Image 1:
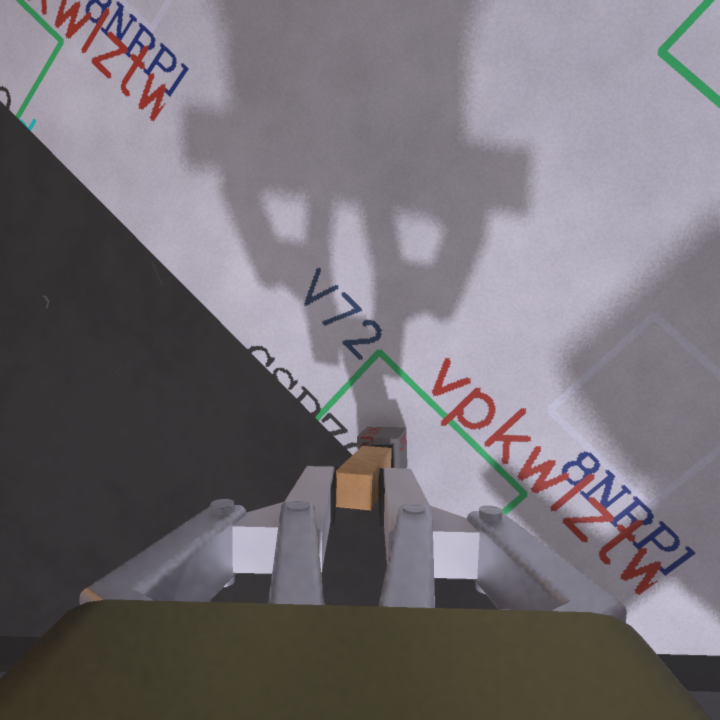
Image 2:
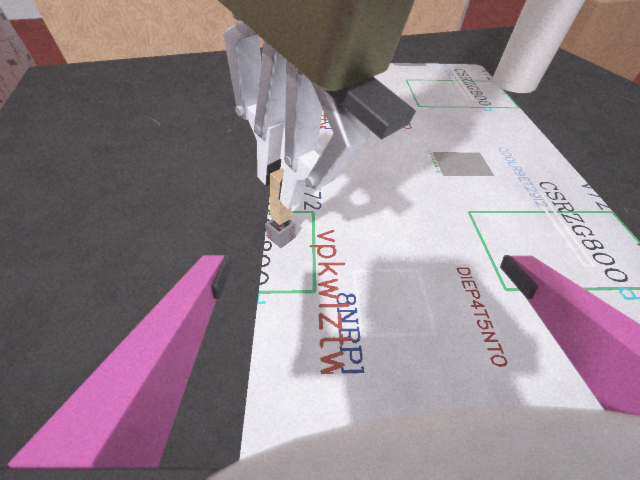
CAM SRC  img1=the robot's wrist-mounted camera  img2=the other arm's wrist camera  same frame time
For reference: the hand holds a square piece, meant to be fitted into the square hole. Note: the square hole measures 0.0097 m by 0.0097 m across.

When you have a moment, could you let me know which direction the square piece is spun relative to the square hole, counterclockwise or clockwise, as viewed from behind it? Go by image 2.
Clockwise
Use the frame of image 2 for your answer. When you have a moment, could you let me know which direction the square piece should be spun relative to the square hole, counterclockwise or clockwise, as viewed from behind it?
Counterclockwise
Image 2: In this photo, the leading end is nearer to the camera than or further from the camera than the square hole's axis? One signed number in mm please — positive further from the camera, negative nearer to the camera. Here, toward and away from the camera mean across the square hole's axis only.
0
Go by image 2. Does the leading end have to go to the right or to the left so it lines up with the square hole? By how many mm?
left, 1 mm
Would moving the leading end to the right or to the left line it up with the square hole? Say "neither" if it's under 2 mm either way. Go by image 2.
neither
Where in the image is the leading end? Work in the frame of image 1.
(376, 461)
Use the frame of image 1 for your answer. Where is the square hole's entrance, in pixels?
(378, 458)
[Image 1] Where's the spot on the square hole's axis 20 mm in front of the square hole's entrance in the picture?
(363, 477)
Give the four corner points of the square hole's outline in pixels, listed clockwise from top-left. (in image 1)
(362, 443), (392, 443), (393, 473), (364, 472)
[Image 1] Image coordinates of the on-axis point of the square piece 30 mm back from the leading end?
(356, 486)
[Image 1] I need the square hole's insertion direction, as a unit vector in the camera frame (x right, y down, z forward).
[0.25, -0.14, 0.96]
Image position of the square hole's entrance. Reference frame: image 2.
(280, 223)
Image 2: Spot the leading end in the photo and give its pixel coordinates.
(280, 218)
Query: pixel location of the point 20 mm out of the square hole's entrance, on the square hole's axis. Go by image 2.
(277, 200)
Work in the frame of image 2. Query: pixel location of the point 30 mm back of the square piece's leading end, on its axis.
(281, 180)
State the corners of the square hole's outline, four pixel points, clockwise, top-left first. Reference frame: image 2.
(269, 223), (280, 215), (290, 222), (279, 230)
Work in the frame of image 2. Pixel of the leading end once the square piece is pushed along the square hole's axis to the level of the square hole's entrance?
(281, 223)
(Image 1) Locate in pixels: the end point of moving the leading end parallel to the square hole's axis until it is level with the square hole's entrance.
(379, 457)
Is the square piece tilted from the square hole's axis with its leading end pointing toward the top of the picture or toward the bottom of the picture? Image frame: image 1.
down
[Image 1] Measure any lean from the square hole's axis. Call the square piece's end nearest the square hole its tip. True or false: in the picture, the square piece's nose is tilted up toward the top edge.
False
